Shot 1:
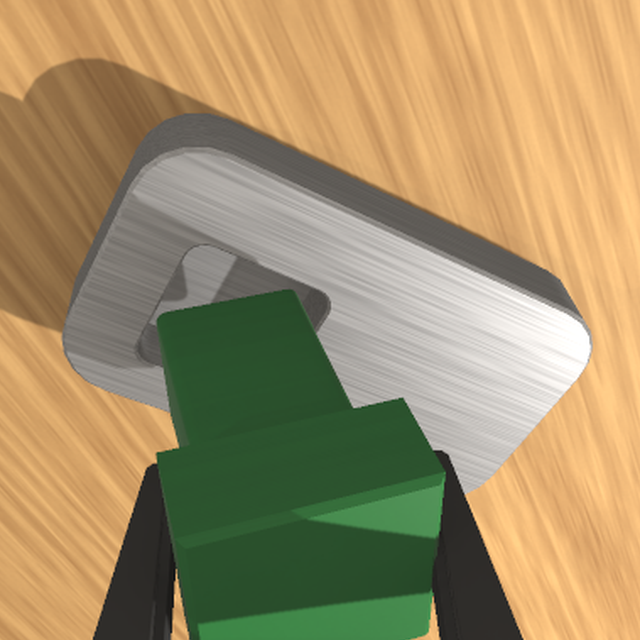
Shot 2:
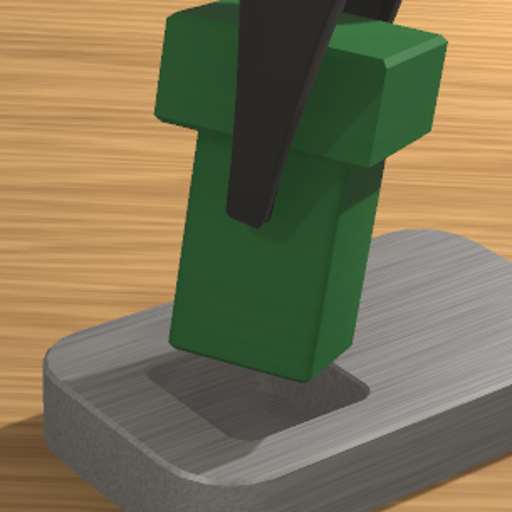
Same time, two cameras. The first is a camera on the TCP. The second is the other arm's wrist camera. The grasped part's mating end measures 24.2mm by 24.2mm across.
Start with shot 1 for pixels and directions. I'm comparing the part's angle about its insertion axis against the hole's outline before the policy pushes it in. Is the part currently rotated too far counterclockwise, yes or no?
Yes.
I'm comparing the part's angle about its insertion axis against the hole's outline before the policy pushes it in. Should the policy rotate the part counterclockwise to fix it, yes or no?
No.
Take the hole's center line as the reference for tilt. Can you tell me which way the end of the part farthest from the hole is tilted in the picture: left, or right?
Right
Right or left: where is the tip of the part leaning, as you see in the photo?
left
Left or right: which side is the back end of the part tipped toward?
Right
